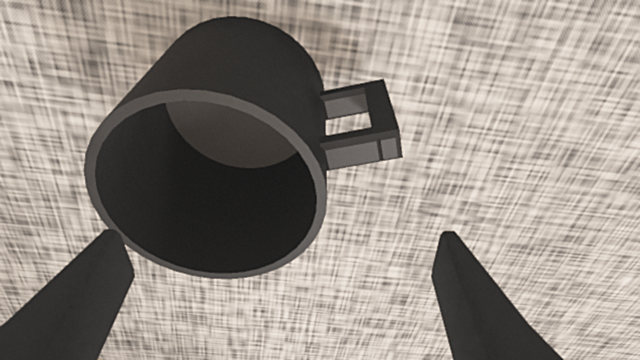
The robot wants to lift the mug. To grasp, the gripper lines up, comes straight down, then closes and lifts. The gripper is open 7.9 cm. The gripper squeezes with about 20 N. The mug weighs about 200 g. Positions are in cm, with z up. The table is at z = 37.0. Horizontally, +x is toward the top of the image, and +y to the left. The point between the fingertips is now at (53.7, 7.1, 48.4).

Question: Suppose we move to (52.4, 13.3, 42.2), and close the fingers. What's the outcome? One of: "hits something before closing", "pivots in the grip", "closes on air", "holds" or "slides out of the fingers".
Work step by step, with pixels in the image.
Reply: Open fingertips: (39, 162) and (237, 162)
Their height above the table: 5.2 cm
Way in: clear.
The fingers overlap it by 2.6 cm from their tips.
Width at the pads: 0.4 cm
Once gripped, the pads press on it about 10° from head-on.
Weight: about 200 g
Center of mass: (244, 131), 4.4 cm horizontally from the middle of where it's gripped
The pads can hold that.
Answer: holds

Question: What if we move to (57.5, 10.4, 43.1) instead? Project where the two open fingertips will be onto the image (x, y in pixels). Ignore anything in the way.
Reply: (50, 38) and (307, 38)

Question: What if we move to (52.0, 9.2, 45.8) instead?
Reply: (107, 230) and (345, 231)

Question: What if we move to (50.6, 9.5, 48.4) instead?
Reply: (75, 324) and (337, 325)

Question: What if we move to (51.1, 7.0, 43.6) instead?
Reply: (195, 207) and (398, 208)

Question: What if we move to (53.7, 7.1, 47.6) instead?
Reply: (139, 229) and (428, 230)

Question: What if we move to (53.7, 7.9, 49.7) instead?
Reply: (69, 291) and (408, 292)

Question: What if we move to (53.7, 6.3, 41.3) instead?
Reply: (214, 121) and (413, 122)

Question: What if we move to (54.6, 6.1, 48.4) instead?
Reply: (156, 227) and (479, 228)
